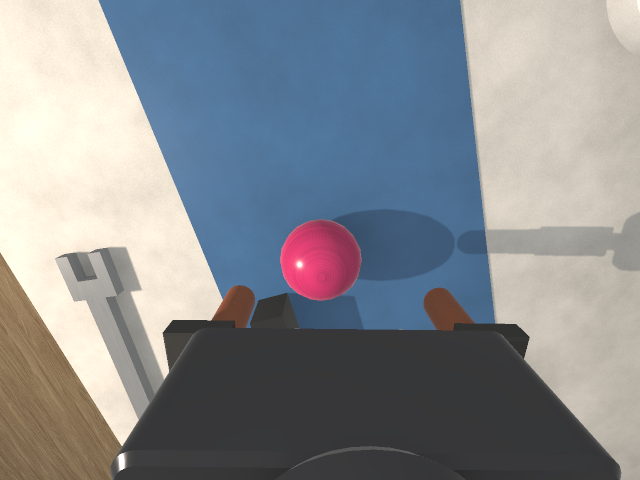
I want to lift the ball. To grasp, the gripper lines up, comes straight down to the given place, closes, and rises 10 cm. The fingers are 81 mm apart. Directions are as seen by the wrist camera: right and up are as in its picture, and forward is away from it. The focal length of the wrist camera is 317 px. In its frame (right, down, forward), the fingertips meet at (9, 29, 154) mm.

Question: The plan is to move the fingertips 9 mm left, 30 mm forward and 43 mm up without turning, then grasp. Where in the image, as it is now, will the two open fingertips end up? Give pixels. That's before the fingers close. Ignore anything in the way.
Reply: (250, 213) and (389, 215)

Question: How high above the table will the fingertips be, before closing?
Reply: 40 mm

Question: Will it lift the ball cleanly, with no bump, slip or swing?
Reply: No
